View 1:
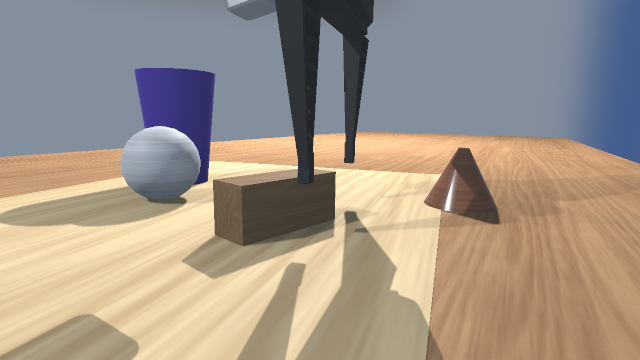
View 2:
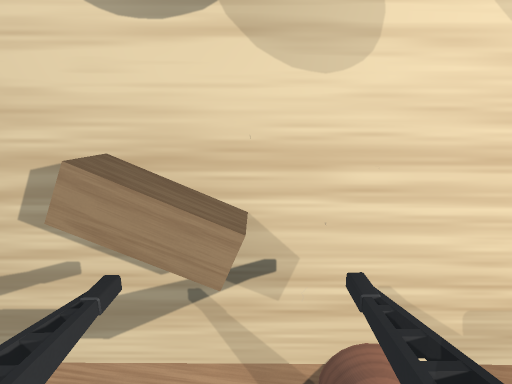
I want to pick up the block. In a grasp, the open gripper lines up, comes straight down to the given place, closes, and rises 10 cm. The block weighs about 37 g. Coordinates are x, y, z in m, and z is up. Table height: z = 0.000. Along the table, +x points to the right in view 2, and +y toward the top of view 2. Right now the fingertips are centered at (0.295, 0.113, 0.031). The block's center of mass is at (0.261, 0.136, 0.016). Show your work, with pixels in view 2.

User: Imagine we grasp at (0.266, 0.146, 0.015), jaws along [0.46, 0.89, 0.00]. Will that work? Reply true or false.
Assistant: Open fingertips: (130, 276) and (214, 96)
Their height above the table: 0.015 m
Way in: clear.
The fingers overlap it by 0.017 m from their tips.
Width at the pads: 0.025 m
Once gripped, the pads press on it head-on.
Weight: about 37 g
Center of mass: (159, 217), 0.001 m horizontally from the middle of where it's gripped
The pads can hold that.
Answer: true
